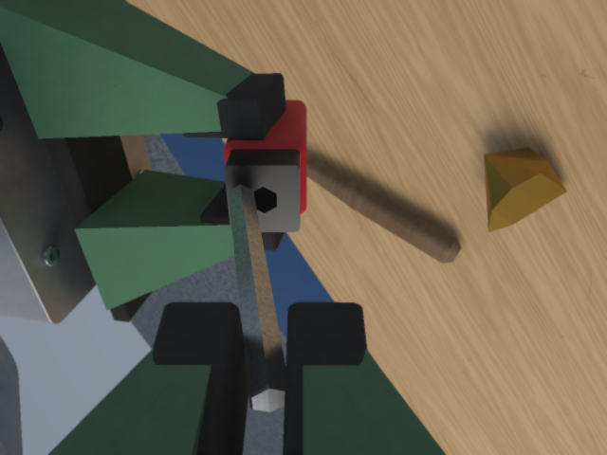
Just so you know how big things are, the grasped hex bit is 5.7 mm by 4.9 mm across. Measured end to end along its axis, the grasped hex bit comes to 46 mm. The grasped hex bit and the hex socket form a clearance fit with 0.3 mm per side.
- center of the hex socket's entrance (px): (263, 200)
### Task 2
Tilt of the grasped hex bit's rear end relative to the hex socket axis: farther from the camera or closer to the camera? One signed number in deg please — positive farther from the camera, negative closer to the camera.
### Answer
0.9
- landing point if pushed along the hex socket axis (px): (242, 190)
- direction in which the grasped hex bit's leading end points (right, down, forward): [-0.18, -0.59, 0.79]
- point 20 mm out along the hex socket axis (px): (254, 258)
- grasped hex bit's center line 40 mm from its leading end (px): (264, 357)
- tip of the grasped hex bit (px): (241, 195)
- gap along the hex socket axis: 2.0 mm
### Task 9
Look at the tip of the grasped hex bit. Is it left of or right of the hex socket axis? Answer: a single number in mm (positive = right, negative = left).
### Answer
-4.6
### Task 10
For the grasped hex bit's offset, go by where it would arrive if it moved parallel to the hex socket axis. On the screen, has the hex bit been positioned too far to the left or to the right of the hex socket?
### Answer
It has been positioned too far to the left.
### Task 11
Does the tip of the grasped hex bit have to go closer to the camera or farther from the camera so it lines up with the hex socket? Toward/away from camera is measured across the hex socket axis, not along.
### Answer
farther
